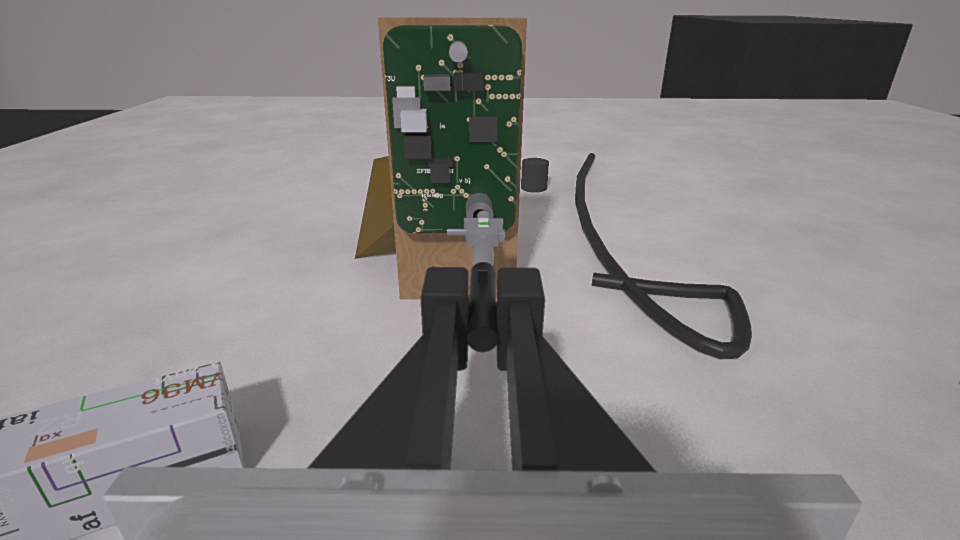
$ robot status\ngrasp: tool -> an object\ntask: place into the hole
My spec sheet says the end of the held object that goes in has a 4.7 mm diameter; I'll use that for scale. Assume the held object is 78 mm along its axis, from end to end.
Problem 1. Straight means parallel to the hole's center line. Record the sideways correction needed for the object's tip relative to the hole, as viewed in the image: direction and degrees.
Left, 2.3°

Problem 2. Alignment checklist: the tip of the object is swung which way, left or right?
right

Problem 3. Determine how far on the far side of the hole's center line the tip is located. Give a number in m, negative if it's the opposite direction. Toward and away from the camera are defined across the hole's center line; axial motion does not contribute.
-0.0001

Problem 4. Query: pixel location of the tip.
(483, 216)

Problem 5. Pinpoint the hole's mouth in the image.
(479, 215)

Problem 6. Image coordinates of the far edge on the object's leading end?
(483, 222)

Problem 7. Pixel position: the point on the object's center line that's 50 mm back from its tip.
(482, 282)

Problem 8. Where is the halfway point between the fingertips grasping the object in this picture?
(482, 304)

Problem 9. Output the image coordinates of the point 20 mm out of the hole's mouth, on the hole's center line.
(481, 237)

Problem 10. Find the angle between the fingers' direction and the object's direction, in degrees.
0.0°

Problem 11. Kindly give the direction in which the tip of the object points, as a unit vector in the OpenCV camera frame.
[0.01, -0.47, 0.88]

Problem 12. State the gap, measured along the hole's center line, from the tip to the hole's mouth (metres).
0.0017 m

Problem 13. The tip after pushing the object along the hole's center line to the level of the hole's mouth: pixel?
(483, 214)
